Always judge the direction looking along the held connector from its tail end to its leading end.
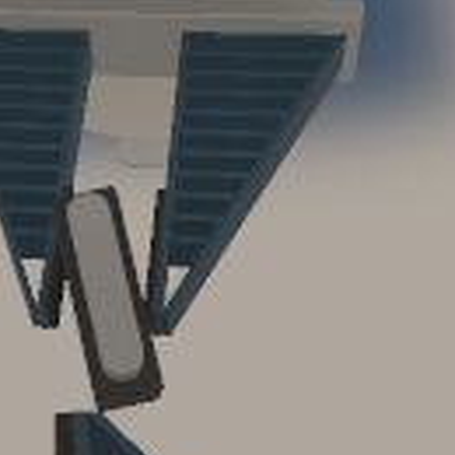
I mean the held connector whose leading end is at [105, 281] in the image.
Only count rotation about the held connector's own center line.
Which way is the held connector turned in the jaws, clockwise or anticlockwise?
Clockwise
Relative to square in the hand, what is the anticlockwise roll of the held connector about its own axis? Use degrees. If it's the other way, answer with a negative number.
-18
